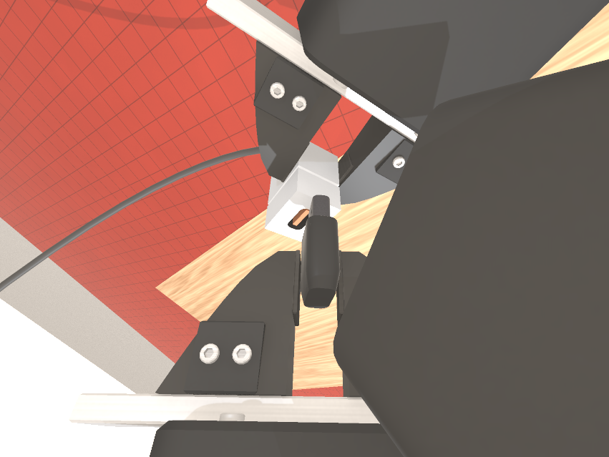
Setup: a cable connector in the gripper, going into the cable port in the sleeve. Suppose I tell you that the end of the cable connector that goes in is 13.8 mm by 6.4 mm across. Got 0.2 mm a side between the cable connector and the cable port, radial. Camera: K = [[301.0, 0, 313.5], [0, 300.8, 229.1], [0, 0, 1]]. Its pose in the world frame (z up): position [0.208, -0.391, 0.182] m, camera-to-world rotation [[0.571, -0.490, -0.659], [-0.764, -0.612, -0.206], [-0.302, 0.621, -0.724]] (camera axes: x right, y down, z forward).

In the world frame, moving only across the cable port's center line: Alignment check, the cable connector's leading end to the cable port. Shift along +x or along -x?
-x
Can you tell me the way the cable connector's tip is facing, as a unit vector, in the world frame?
[0.00, 0.36, -0.93]
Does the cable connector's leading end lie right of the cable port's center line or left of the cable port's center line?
right
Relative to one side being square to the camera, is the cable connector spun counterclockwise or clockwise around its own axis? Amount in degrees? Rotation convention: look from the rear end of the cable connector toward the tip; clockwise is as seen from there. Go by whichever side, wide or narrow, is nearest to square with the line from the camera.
clockwise, 10.5°
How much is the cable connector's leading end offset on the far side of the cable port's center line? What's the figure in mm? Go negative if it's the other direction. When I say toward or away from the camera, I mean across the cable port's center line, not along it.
-10
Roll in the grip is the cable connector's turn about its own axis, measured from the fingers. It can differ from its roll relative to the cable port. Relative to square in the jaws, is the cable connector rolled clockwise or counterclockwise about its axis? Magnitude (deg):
clockwise, 10.1°
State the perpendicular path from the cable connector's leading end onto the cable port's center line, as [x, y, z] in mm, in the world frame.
[-12.0, 0.2, 0.1]
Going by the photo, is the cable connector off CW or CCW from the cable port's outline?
It's off 23.3° CCW.
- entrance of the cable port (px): [301, 219]
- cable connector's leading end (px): [318, 207]
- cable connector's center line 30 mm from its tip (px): [319, 278]
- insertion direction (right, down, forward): [0.01, -0.80, 0.60]
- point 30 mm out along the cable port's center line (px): [298, 286]
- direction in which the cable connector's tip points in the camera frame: [0.01, -0.80, 0.60]
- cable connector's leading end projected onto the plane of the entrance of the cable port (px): [318, 203]
